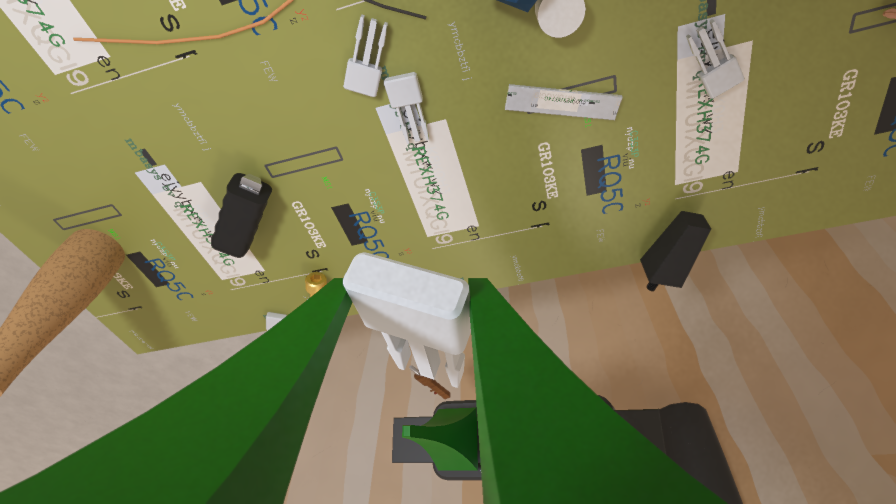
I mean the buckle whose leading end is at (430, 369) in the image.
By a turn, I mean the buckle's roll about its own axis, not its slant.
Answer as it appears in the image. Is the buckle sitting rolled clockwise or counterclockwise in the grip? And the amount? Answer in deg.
clockwise, 19°
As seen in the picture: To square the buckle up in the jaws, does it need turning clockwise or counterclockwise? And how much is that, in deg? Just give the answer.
counterclockwise, 19°
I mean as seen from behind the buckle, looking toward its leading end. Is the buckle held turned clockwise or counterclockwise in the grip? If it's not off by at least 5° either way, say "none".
clockwise
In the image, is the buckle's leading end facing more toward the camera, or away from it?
away
